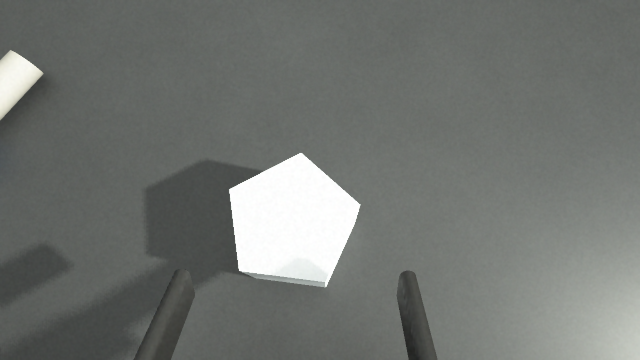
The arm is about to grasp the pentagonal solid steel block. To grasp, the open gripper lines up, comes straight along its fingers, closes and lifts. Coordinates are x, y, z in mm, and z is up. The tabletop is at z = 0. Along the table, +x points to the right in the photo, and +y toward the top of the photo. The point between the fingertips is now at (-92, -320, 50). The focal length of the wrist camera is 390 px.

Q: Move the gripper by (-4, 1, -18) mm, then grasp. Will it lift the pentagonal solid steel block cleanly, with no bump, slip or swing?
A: No

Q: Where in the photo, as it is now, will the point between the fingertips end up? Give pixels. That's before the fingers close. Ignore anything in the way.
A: (289, 281)
